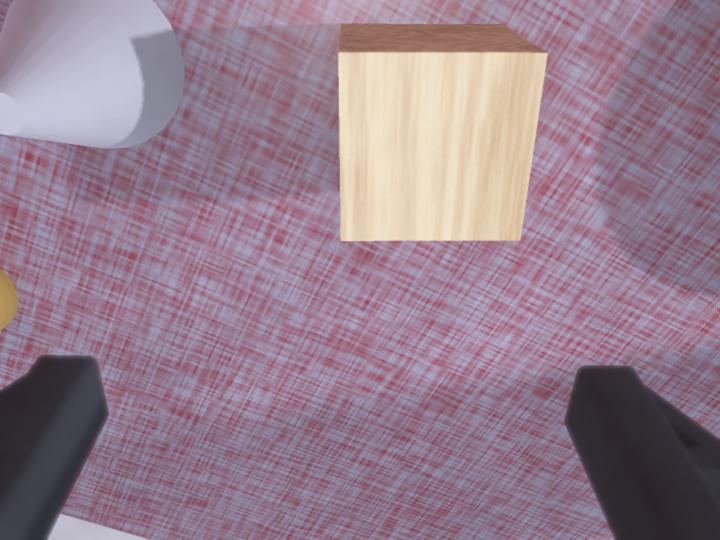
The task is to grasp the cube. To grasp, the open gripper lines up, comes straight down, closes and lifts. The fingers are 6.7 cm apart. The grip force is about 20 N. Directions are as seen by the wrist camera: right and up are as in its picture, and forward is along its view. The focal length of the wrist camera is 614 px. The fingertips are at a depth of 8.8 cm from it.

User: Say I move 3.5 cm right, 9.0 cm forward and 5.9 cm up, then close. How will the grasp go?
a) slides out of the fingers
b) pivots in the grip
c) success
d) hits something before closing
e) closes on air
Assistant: d
